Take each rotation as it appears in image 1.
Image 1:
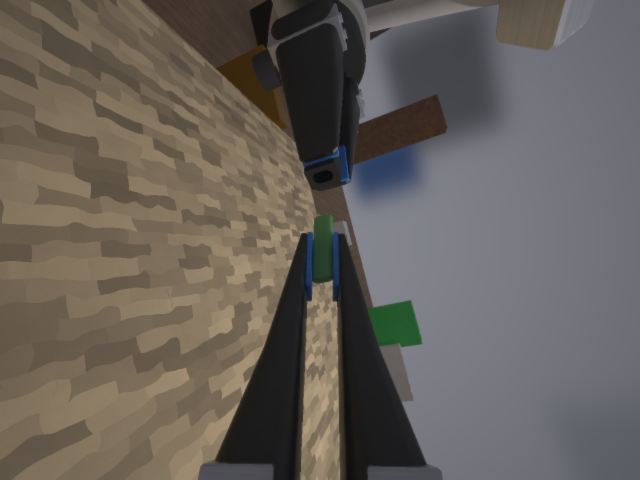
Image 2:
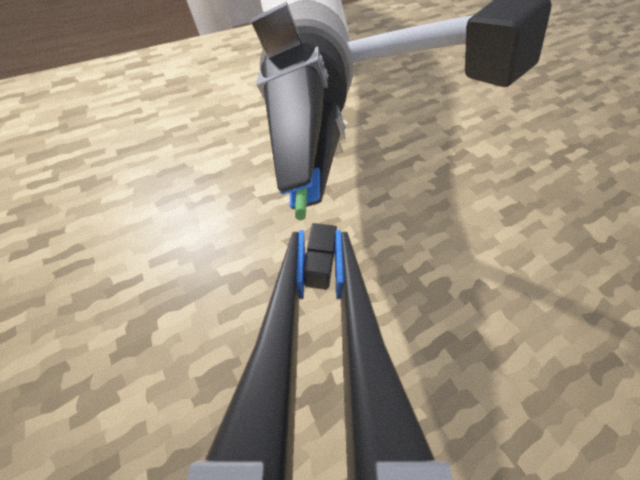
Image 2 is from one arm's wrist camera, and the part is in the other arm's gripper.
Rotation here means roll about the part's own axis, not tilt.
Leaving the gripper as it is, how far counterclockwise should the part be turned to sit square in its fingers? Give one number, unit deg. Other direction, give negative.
-26.5

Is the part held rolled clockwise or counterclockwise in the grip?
counterclockwise
